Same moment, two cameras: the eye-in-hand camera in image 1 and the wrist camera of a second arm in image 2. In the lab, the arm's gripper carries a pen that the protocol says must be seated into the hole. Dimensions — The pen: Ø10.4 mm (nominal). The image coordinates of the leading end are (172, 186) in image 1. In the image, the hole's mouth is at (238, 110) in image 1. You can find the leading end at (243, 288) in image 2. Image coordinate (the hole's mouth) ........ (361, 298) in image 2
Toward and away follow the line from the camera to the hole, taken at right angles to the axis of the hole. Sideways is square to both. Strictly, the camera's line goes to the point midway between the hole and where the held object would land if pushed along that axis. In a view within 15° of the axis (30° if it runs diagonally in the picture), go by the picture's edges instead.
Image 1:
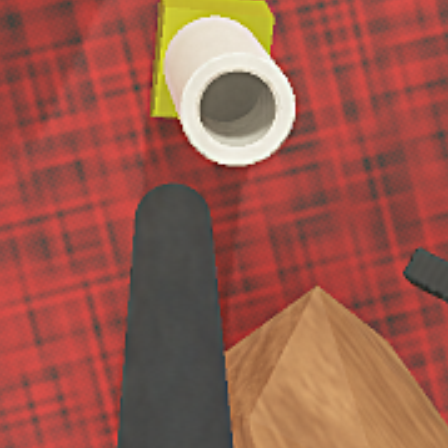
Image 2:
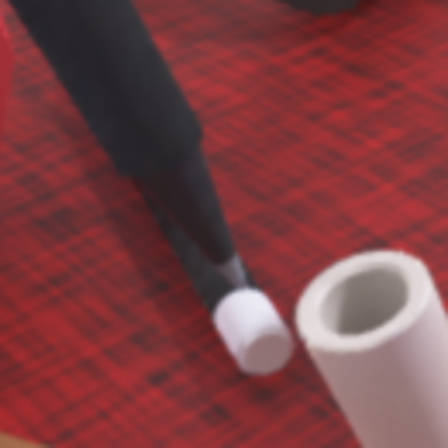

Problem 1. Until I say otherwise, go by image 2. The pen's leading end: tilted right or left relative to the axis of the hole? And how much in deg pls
0°
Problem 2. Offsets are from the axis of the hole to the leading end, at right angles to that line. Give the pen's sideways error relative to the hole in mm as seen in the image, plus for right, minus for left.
-12 mm
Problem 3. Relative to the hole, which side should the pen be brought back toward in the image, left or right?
Right
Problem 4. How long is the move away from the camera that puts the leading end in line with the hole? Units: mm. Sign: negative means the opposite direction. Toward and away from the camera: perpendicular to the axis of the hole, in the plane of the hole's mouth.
-9
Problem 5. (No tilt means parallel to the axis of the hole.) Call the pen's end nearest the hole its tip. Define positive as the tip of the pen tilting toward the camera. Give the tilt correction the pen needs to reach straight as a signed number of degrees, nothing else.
-4
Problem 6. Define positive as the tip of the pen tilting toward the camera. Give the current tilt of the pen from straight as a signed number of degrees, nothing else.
4
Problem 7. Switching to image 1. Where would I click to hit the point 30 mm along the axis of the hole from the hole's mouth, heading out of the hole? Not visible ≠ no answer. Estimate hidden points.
(261, 152)
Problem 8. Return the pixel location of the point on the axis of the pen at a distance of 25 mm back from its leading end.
(172, 229)
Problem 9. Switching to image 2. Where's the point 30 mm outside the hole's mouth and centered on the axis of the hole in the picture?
(256, 82)
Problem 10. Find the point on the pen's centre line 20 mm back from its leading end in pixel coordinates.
(160, 150)
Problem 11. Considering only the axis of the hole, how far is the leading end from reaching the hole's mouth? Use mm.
3 mm
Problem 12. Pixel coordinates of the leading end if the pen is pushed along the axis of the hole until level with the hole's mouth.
(252, 303)
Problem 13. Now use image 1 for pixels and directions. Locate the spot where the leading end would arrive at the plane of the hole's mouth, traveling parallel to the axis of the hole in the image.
(171, 182)
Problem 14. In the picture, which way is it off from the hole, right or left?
left
